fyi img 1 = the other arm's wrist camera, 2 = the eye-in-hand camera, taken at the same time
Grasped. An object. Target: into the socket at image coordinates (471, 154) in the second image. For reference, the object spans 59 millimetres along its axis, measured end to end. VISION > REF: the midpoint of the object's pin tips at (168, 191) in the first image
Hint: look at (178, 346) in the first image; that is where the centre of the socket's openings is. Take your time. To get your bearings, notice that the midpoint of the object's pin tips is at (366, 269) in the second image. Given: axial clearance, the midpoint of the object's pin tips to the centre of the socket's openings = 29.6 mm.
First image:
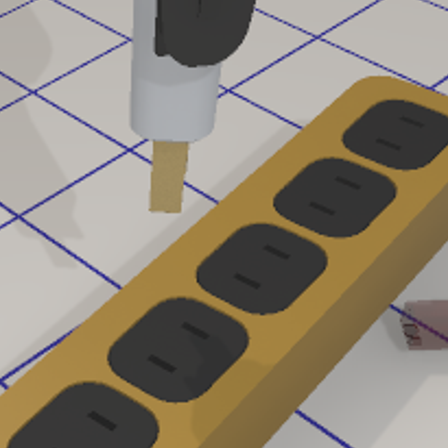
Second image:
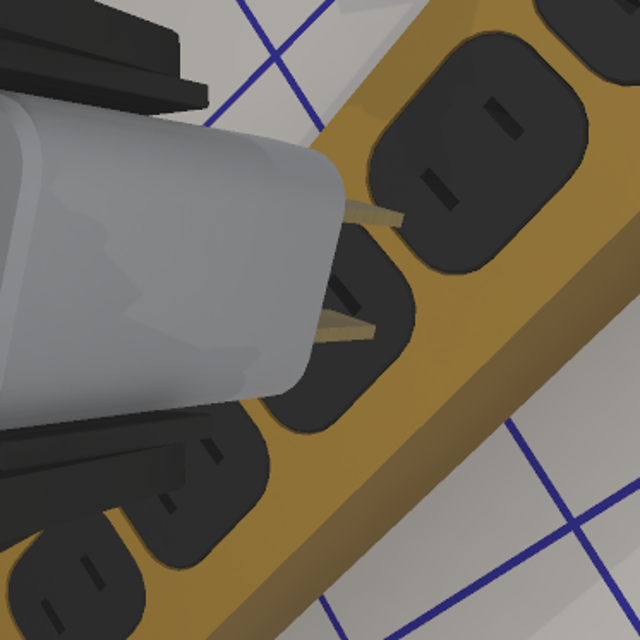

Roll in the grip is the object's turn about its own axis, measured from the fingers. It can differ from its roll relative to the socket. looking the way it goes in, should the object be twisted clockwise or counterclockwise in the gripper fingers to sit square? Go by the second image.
counterclockwise
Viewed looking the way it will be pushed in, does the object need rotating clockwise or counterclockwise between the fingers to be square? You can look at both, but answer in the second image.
counterclockwise
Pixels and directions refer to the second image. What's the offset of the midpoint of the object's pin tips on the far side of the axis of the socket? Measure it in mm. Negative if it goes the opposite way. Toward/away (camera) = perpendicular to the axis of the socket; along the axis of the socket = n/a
-4
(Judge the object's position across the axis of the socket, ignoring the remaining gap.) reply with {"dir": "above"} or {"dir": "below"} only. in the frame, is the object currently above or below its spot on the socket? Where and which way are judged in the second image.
{"dir": "below"}
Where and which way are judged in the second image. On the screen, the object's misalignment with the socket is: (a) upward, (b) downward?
(b) downward
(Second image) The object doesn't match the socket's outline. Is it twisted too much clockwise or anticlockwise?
anticlockwise
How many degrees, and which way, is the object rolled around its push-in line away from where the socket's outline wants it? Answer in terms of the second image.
31° counterclockwise.
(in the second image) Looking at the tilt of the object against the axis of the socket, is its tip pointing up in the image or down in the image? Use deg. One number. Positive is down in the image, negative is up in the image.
0
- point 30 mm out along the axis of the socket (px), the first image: (190, 238)
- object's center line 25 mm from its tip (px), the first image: (177, 75)
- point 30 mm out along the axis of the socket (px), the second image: (353, 129)
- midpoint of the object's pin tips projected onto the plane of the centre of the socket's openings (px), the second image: (480, 272)
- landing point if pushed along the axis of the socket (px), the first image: (159, 299)
